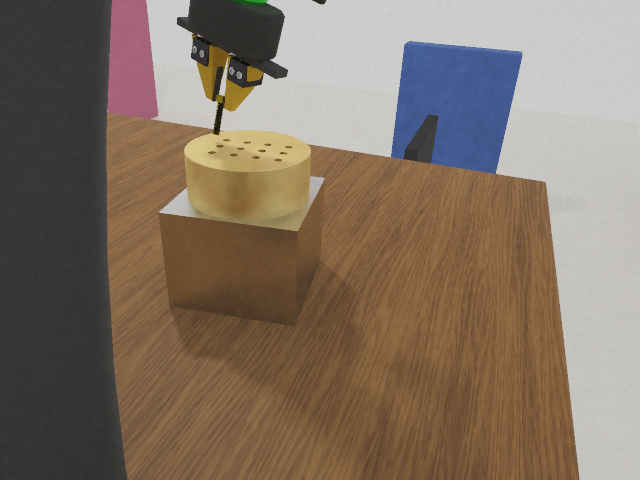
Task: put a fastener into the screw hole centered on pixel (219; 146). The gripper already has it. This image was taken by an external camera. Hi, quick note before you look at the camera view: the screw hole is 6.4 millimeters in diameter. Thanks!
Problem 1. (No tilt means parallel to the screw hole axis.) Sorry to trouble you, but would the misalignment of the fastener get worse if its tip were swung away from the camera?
No
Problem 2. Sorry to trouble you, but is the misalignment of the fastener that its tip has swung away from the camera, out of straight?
No
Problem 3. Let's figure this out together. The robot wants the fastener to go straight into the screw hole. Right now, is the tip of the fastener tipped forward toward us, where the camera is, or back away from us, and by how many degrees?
Forward toward us, 11 degrees.
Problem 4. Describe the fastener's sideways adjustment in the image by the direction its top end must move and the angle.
Left, 12°
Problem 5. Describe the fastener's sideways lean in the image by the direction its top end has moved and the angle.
Right, 12°
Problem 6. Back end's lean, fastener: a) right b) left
a
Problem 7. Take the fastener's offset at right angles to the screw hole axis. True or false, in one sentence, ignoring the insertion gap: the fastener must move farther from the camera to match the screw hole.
False, it must not move farther from the camera.
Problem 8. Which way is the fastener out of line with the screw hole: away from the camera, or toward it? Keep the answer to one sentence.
It is out of line away from the camera.
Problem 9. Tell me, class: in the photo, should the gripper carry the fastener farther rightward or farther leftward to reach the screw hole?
It should carry it farther rightward.
